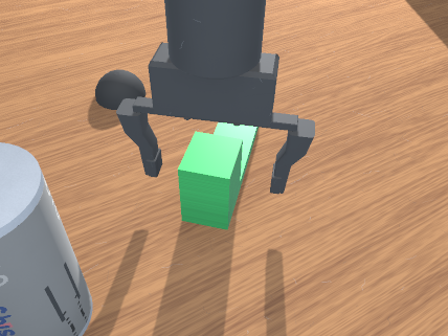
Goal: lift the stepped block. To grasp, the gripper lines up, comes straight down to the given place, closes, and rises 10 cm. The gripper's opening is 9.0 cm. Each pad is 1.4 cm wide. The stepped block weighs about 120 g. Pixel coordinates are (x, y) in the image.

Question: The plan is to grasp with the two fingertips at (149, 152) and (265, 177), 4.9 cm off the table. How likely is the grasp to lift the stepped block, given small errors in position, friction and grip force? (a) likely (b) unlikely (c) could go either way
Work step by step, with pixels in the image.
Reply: Way in: clear.
The fingers overlap it by 0.8 cm from their tips.
Width at the pads: 3.7 cm
Once gripped, the pads press on it head-on.
Weight: about 120 g
Center of mass: (217, 170), 2.5 cm horizontally from the middle of where it's gripped
The pads can hold that.
Answer: a
